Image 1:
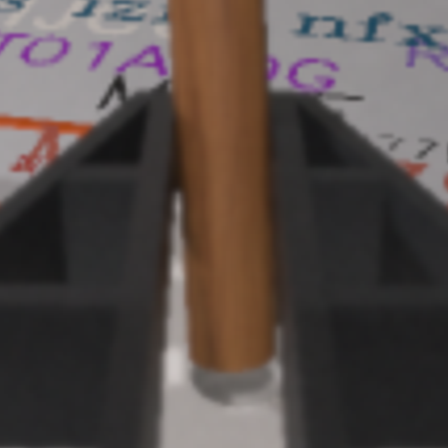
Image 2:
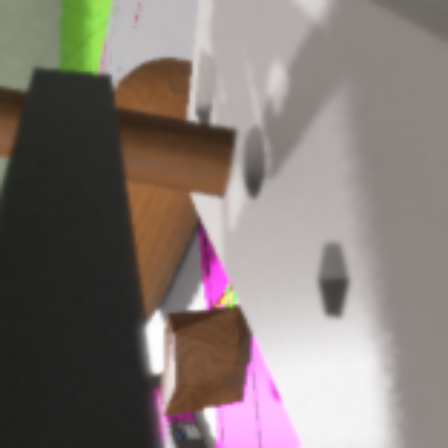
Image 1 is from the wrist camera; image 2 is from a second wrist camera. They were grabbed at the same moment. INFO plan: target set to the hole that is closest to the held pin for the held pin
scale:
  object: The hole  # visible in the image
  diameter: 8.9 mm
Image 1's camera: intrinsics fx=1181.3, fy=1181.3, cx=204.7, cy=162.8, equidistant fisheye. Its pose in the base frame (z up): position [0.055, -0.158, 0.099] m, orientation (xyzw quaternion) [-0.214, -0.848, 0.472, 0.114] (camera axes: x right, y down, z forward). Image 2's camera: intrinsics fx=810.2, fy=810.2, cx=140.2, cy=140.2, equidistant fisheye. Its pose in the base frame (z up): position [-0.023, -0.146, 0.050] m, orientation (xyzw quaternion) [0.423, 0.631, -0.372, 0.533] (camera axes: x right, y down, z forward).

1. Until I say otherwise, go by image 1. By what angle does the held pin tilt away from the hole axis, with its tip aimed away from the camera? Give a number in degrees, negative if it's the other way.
-14

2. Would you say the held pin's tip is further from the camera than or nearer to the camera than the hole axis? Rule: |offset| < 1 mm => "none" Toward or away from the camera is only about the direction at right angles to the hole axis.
none

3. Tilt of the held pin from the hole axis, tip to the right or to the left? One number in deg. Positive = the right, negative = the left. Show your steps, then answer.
Tip at [232, 351]
30 mm back along its center line: [218, 40]
If it were straight, that would be at [234, 69]
The difference has a component of 16.6 px to the left
At about 11.94 px/mm, that's 16.6 / 11.94 = 1.4 mm
Its back end leans asin(1.4 / 30) = 3° that way, so its tip points to the right
Answer: 3
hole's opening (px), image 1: [239, 373]
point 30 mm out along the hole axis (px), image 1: [241, 100]
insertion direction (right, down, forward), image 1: [0.01, 0.85, 0.53]
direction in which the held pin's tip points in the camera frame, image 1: [0.05, 0.95, 0.30]
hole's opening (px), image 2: [253, 160]
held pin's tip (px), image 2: [229, 163]
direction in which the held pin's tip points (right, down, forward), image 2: [0.98, 0.18, -0.04]
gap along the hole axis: 2.8 mm
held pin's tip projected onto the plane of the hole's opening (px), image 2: [252, 163]
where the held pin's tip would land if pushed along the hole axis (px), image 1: [232, 373]
